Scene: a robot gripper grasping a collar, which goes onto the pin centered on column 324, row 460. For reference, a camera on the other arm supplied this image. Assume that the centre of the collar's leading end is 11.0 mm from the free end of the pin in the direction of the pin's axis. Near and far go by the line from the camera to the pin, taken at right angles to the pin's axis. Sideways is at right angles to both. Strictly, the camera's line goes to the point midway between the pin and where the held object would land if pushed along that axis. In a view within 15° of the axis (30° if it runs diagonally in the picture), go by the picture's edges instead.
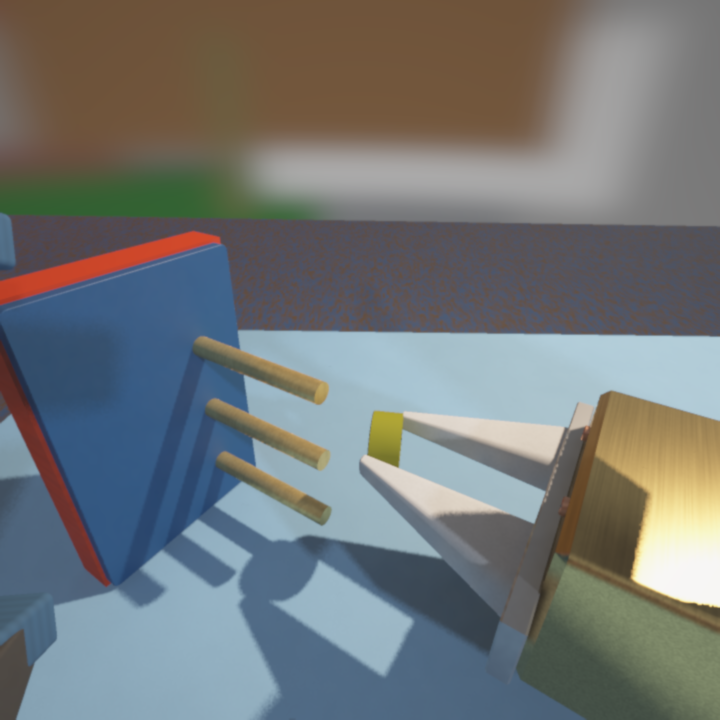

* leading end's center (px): x=371, y=441
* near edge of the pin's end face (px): x=319, y=458
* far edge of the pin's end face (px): x=328, y=462
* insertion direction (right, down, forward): [-0.85, -0.28, 0.45]
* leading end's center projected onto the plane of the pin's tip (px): x=346, y=431
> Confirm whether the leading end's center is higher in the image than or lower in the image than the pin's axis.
higher
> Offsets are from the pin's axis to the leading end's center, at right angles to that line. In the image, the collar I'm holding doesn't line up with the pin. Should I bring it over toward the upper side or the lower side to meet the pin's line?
lower
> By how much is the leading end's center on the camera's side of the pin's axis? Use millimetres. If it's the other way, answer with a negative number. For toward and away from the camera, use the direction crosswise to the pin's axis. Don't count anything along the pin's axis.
-6.9
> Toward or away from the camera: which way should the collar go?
Toward the camera
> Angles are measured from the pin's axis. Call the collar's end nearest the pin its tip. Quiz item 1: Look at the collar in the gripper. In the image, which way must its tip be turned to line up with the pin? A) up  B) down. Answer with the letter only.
A
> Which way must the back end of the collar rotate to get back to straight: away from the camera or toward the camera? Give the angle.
Toward the camera, 16°
